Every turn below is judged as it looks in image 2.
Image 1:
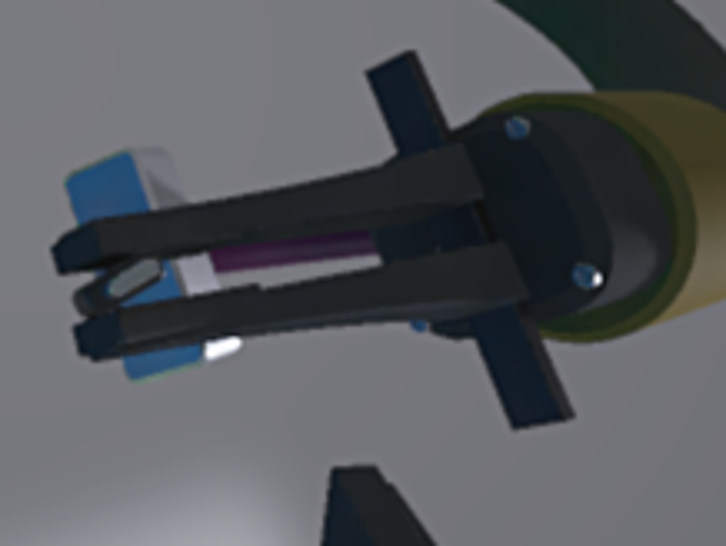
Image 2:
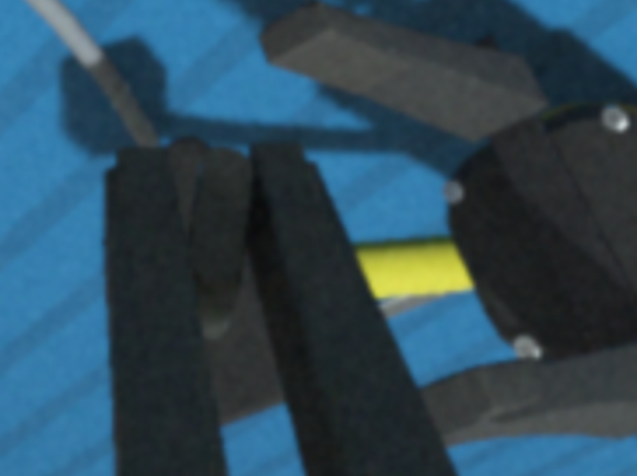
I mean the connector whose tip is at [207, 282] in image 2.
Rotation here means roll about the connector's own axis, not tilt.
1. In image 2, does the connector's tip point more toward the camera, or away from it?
Away
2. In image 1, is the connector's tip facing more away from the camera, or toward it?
Toward
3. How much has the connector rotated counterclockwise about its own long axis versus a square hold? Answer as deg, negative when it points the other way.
-16
